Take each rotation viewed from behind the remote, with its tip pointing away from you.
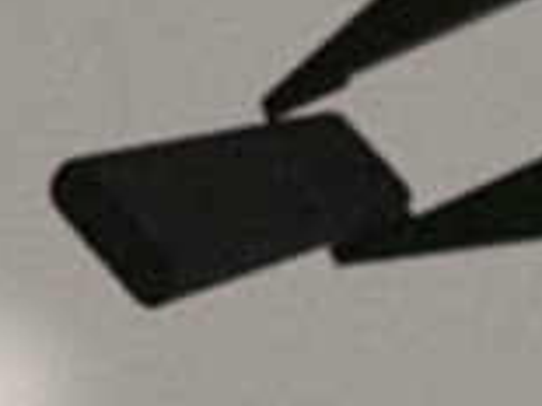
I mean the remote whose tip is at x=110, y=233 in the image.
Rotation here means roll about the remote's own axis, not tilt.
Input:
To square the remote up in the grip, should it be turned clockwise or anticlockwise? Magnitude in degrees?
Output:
19° anticlockwise
